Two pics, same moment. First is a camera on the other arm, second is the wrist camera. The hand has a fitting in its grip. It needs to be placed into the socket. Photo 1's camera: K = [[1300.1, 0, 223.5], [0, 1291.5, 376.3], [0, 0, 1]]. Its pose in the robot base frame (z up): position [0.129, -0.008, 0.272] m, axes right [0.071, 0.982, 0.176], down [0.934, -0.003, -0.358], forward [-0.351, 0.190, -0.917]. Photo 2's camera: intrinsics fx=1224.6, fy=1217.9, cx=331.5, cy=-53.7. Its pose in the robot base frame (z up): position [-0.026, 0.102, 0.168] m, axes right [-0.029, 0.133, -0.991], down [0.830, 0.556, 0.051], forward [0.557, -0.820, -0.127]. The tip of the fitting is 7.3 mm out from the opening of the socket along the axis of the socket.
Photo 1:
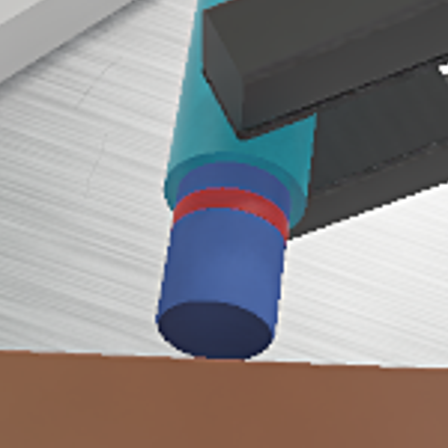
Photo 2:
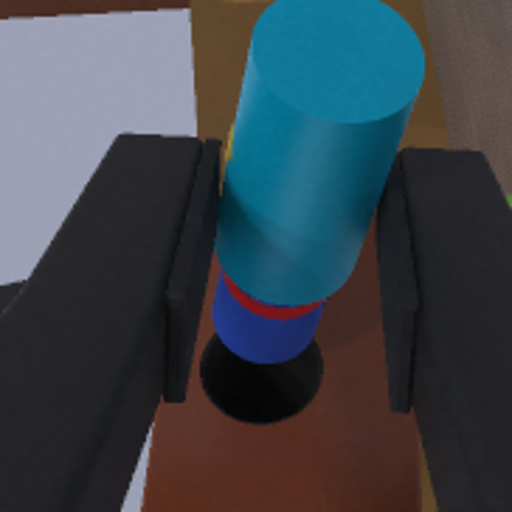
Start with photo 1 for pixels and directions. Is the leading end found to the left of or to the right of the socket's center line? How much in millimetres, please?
1.8 mm left

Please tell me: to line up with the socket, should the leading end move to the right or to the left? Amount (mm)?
1.8 mm right

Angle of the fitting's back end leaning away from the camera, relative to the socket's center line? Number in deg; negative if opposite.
+7

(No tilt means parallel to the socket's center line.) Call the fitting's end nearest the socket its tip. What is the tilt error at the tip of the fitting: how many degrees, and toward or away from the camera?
7° toward the camera

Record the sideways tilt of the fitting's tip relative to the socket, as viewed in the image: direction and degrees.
Left, 5°

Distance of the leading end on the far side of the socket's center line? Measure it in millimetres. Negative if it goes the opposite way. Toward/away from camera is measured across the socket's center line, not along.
+0.1
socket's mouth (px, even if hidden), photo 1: [230, 404]
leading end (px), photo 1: [214, 332]
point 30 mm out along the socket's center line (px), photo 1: [240, 128]
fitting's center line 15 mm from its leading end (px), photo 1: [233, 206]
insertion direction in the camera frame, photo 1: [-0.04, 0.93, -0.38]
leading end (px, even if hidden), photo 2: [264, 316]
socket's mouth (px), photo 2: [261, 367]
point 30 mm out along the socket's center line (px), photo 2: [266, 197]
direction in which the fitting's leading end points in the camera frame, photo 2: [-0.17, 0.69, 0.70]
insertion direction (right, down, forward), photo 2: [-0.05, 0.76, 0.64]
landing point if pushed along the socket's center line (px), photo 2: [263, 352]
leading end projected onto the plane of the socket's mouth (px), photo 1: [211, 403]
